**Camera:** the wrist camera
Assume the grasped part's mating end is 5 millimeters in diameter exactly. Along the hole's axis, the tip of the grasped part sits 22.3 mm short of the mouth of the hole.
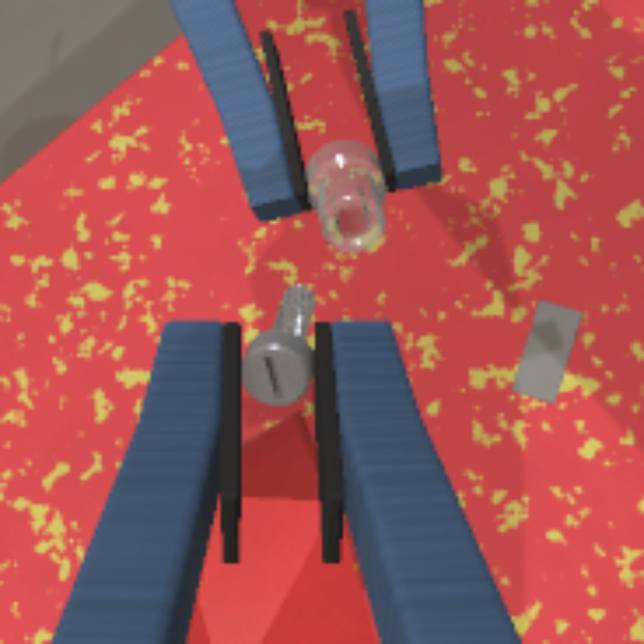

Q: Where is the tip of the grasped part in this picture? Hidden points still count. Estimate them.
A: (299, 299)

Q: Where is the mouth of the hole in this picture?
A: (354, 225)

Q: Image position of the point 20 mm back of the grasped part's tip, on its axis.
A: (277, 368)

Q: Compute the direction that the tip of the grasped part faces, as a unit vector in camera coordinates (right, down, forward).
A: [0.19, -0.48, 0.85]

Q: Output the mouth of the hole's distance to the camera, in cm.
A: 20.0 cm

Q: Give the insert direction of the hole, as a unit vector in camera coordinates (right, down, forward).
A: [0.01, -0.49, 0.87]

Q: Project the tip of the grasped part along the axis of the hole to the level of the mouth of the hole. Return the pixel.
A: (294, 236)

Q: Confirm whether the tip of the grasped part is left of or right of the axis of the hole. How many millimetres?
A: left, 9.9 mm

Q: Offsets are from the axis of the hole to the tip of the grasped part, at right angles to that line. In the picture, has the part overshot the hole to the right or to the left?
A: It has overshot to the left.

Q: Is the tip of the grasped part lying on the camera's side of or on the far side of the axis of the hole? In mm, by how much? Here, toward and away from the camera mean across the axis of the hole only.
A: far side, 0.5 mm

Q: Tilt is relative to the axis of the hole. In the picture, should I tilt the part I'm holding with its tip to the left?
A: Yes

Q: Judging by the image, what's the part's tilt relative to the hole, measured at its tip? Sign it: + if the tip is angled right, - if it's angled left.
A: 10.4°
